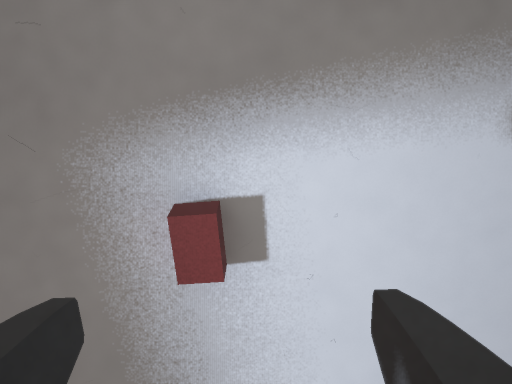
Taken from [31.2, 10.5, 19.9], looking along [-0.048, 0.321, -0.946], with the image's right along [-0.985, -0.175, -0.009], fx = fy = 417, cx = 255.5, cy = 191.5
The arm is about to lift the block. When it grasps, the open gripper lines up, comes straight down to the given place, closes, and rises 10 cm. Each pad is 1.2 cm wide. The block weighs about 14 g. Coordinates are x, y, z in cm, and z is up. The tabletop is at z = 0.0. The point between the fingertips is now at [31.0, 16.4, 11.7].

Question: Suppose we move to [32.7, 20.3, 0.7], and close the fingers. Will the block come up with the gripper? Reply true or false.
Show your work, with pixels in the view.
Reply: Open fingertips: [131, 245] and [263, 241]
Their height above the table: 0.7 cm
Way in: clear.
The fingers overlap it by 1.1 cm from their tips.
Width at the pads: 2.3 cm
Once gripped, the pads press on it head-on.
Weight: about 14 g
Center of mass: [198, 242], 0.1 cm horizontally from the middle of where it's gripped
The pads can hold that.
Answer: true

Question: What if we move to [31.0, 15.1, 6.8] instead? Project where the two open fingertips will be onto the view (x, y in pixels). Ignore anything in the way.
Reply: [141, 198] and [344, 192]

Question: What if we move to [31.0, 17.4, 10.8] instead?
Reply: [91, 327] and [351, 321]
